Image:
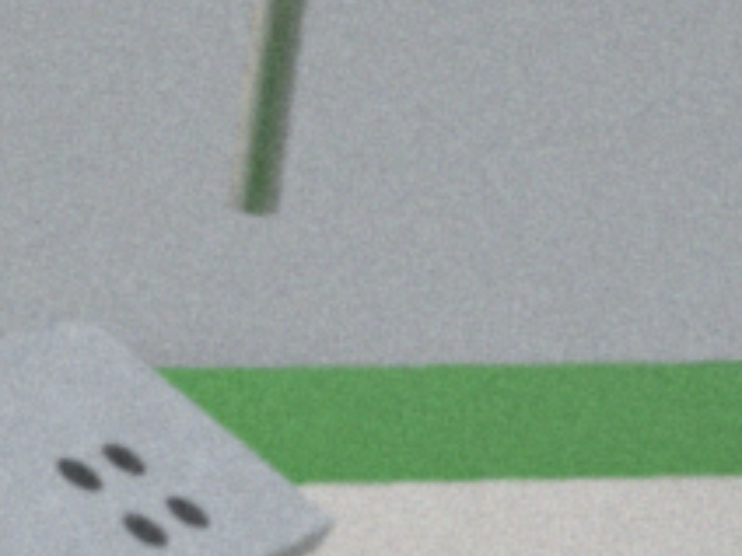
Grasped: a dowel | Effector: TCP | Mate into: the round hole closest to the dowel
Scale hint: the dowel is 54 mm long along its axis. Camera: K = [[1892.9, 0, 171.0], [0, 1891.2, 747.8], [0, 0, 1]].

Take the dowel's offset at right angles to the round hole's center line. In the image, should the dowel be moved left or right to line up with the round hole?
Left
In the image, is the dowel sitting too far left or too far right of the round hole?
Right
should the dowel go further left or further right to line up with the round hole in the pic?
further left
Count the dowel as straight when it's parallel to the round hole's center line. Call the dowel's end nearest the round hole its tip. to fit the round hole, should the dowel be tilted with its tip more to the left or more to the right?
left
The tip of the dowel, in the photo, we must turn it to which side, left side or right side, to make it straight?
left
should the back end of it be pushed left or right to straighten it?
right
